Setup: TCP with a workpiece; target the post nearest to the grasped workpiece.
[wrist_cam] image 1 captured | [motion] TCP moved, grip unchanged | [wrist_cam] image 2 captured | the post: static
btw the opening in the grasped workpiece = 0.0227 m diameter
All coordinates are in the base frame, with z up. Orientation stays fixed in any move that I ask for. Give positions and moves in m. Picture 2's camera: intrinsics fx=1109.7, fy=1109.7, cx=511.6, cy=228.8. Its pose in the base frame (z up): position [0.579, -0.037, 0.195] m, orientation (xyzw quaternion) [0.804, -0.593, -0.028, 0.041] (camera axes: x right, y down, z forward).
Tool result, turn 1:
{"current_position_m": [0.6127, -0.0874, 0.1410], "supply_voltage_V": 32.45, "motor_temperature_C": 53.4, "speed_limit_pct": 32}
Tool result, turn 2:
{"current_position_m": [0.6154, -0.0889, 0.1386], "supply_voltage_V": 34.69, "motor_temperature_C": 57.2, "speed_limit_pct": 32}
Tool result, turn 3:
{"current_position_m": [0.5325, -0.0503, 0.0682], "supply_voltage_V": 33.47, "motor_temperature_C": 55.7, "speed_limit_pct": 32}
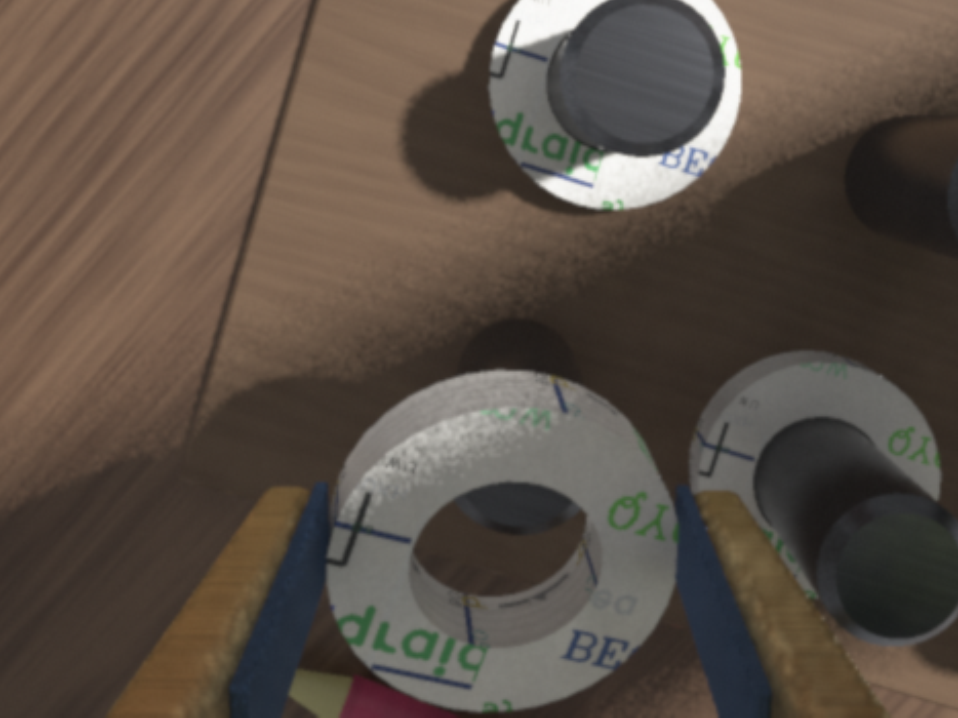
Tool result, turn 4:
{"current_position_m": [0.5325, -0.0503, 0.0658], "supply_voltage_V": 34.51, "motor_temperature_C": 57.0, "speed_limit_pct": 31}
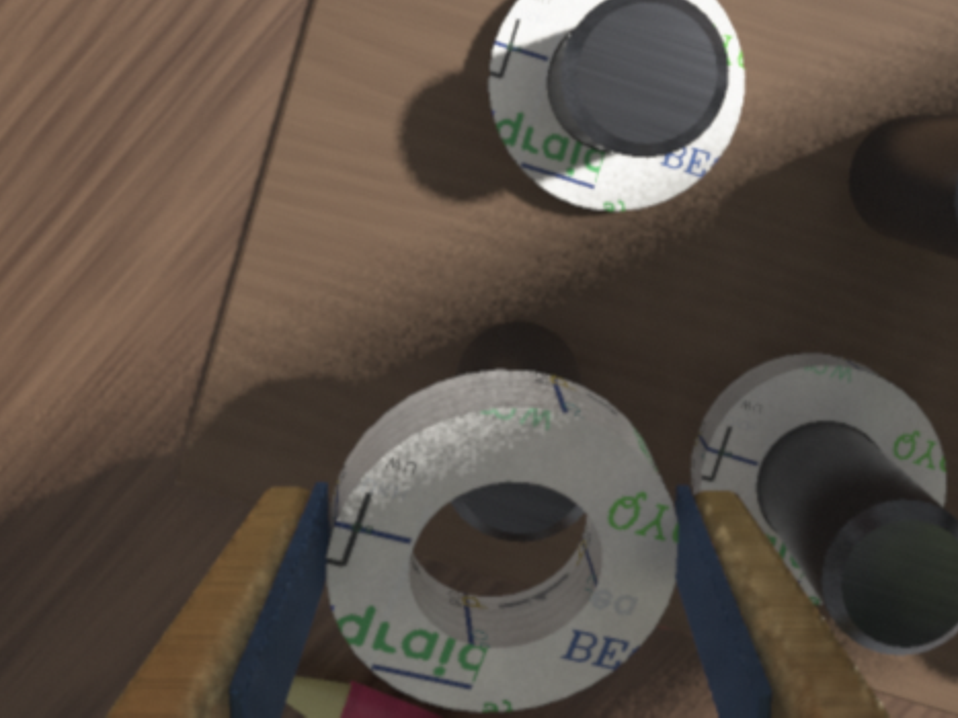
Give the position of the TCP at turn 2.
[0.6154, -0.0889, 0.1386]
